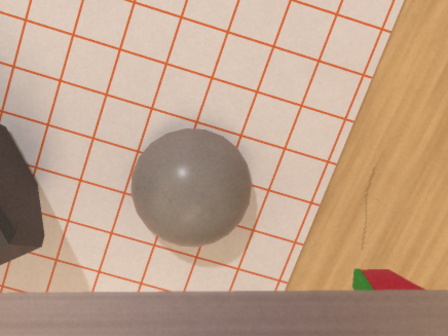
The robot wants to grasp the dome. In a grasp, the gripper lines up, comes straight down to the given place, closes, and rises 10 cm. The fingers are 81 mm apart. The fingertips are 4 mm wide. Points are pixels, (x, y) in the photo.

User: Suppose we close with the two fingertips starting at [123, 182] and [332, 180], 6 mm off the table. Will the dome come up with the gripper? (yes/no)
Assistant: yes
